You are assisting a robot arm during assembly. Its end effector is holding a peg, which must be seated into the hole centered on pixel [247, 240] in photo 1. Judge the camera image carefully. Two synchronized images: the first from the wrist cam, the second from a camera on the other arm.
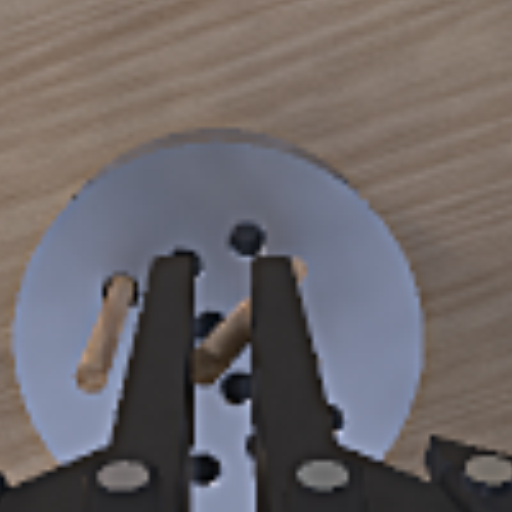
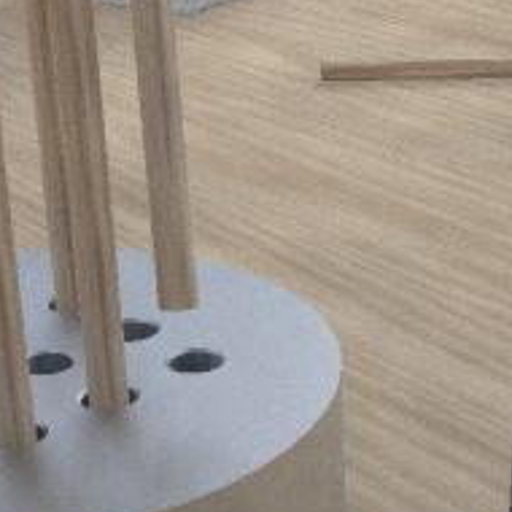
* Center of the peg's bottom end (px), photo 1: (294, 270)
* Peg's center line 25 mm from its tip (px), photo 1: (269, 297)
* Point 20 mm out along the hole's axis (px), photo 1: (250, 262)
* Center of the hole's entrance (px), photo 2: (195, 360)
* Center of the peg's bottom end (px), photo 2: (178, 307)
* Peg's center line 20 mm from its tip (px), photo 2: (163, 131)
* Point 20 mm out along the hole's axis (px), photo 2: (184, 205)
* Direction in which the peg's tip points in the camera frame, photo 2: [0.07, 0.98, 0.20]
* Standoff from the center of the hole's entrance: 10.9 mm
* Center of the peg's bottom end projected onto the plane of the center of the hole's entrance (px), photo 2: (185, 393)
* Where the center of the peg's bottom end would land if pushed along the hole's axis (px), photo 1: (290, 258)
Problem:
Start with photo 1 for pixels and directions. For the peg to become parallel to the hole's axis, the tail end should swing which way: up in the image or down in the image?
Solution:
Down
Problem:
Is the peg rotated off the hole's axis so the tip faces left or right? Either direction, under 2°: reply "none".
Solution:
Right
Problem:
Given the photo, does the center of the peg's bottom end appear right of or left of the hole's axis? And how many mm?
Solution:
7.9 mm right
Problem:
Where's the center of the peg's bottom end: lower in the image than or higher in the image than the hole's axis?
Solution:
Lower
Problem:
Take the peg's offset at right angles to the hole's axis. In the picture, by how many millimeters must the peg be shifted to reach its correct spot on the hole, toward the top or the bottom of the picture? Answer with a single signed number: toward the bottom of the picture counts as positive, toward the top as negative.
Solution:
-3.5 mm
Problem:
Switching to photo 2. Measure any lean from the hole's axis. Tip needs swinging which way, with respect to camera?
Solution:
Away from the camera.
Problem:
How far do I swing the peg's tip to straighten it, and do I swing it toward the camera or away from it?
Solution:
13°, away from the camera
